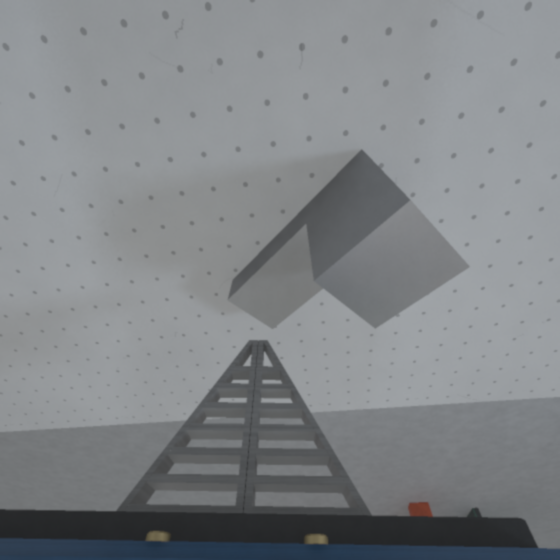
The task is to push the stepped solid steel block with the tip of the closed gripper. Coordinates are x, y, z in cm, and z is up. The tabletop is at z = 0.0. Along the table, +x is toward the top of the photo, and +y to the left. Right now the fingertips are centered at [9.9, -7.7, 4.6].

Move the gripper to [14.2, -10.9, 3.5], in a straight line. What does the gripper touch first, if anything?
The stepped solid steel block
